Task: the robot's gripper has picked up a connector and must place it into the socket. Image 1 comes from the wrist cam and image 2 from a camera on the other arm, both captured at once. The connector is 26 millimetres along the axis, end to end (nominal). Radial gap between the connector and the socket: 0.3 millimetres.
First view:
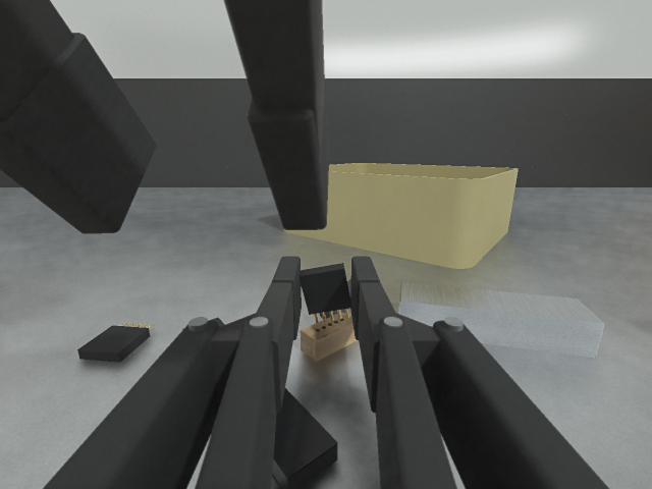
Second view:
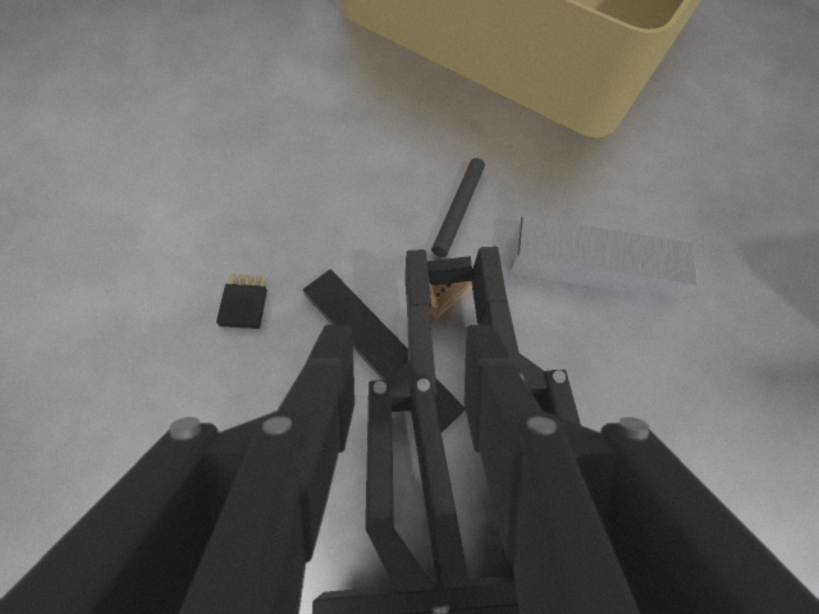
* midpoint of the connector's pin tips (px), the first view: [332, 319]

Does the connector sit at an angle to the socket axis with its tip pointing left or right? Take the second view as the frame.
right
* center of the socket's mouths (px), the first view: [330, 324]
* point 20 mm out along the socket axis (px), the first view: [330, 282]
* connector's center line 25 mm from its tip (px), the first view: [321, 271]
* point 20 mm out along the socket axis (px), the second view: [453, 263]
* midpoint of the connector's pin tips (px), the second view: [452, 282]
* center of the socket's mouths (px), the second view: [448, 285]

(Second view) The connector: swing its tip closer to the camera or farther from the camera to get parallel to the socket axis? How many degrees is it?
closer, 13 degrees

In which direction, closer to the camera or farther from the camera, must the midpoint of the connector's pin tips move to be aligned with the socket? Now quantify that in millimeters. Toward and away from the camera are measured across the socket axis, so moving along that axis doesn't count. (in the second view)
closer, 0.3 mm

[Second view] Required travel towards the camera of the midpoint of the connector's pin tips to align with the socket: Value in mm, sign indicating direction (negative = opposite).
0.3
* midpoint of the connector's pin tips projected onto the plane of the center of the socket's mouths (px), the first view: [332, 324]

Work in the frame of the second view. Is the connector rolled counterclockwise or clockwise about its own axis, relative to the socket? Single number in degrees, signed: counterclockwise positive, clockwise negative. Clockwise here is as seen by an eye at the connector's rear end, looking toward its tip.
-41

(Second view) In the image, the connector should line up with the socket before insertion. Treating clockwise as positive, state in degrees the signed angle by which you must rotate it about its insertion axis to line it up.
-41°
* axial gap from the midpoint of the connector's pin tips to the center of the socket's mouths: 2.5 mm

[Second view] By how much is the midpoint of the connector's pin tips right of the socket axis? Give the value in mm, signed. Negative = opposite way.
1.2
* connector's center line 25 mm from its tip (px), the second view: [448, 264]
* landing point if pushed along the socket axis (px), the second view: [451, 285]
